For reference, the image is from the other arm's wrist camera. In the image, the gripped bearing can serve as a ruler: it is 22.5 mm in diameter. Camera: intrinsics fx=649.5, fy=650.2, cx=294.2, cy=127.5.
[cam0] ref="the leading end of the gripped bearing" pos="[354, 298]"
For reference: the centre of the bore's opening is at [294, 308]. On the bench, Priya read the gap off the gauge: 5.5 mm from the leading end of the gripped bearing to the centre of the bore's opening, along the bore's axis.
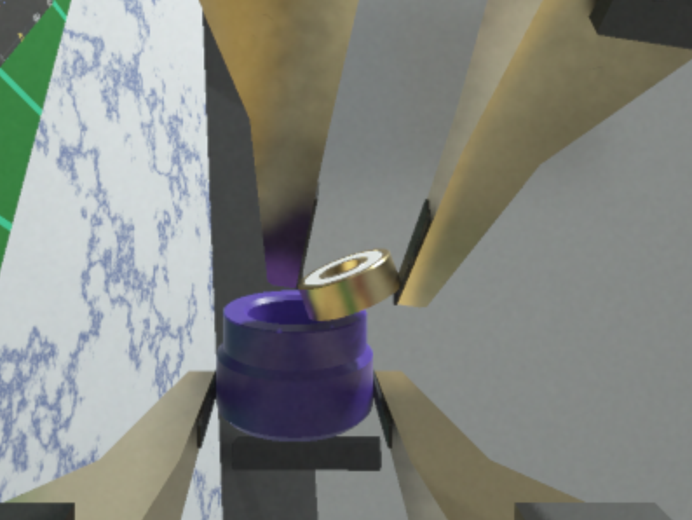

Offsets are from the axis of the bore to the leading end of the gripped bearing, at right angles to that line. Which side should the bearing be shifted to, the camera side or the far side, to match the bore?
The far side, 10 mm.
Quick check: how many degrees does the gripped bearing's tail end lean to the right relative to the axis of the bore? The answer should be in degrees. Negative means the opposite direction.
-21
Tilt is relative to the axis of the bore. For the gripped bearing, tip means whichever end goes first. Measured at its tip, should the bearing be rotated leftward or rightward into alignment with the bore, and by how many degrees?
Leftward, 21°
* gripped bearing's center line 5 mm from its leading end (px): [346, 277]
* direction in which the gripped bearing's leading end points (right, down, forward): [0.36, 0.93, -0.01]
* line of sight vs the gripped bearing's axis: 75 deg
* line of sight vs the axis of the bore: 74 deg
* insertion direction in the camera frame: [0.00, 1.00, 0.01]
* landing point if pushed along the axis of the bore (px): [354, 322]
